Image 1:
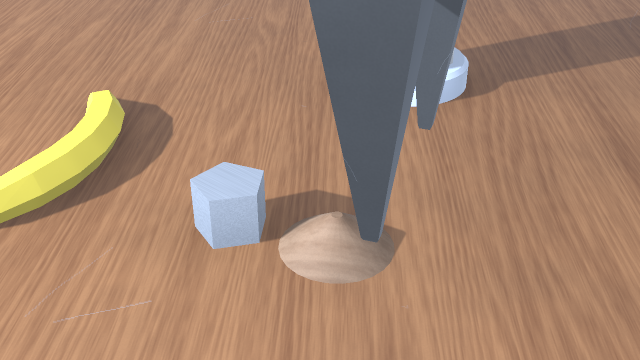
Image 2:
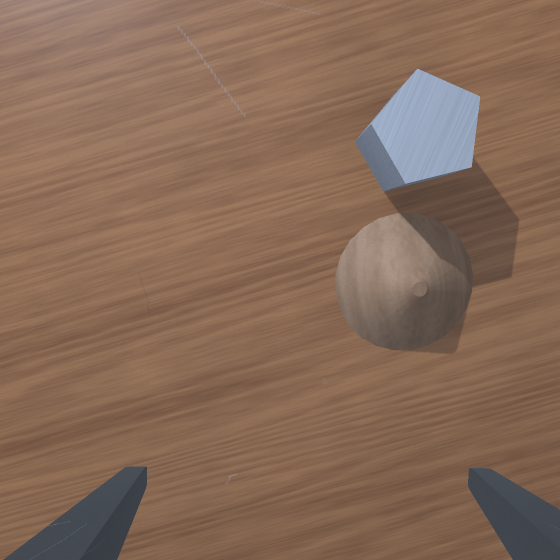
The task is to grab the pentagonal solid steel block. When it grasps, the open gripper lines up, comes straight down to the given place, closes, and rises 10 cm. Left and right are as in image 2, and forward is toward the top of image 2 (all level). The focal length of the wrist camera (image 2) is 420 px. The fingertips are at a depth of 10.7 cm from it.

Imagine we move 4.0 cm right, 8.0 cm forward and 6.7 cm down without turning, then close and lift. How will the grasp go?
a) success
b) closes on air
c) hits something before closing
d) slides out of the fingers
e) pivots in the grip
a

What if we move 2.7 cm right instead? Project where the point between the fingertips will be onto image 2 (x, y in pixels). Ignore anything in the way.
(415, 474)
